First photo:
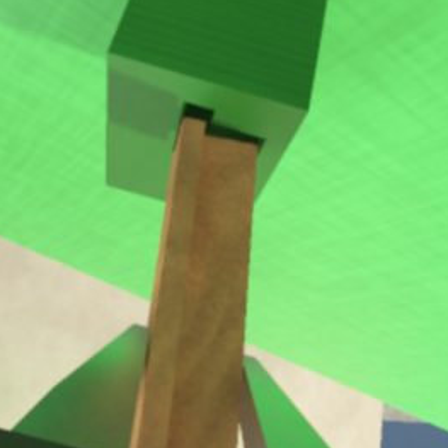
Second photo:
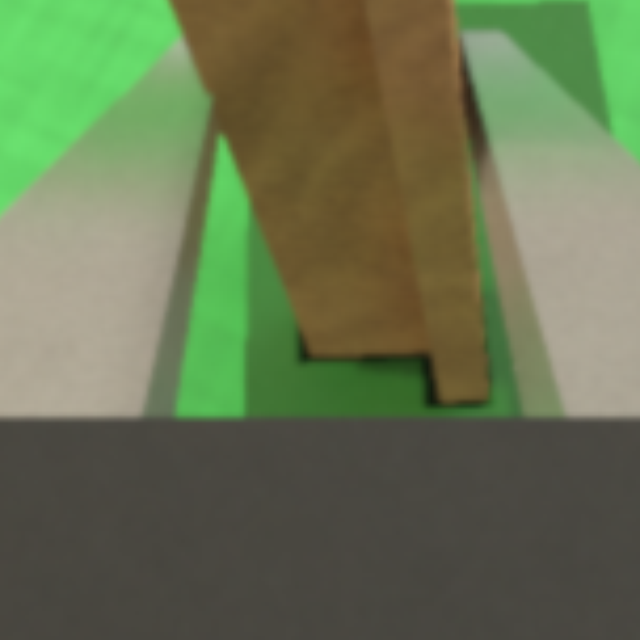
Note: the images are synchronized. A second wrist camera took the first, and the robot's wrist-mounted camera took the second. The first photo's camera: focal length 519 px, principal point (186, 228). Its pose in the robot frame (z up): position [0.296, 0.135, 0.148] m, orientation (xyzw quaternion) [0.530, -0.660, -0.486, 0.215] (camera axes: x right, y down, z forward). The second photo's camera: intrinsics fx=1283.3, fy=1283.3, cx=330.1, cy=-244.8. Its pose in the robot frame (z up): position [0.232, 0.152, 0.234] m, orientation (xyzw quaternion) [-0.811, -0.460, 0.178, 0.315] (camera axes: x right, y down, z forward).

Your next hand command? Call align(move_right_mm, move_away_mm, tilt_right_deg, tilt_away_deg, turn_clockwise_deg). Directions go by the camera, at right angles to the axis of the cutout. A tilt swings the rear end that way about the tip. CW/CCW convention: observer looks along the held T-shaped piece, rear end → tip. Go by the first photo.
align(0.5, 2.2, -7, 0, -1)
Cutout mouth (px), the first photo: (218, 139)
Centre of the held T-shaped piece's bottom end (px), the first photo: (215, 145)
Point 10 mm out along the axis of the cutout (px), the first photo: (211, 167)
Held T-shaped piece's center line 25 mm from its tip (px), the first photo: (207, 222)
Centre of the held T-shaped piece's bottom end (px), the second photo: (397, 314)
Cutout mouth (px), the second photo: (390, 307)
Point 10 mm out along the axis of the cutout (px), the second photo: (393, 280)
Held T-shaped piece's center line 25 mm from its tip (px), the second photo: (379, 240)
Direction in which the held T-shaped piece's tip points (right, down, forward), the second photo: [0.12, 0.67, 0.73]
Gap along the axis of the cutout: 3.6 mm
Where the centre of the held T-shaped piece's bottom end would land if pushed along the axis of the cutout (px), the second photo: (396, 324)
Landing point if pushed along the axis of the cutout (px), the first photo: (218, 135)
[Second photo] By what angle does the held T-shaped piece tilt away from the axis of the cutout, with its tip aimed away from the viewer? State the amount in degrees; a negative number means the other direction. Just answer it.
1
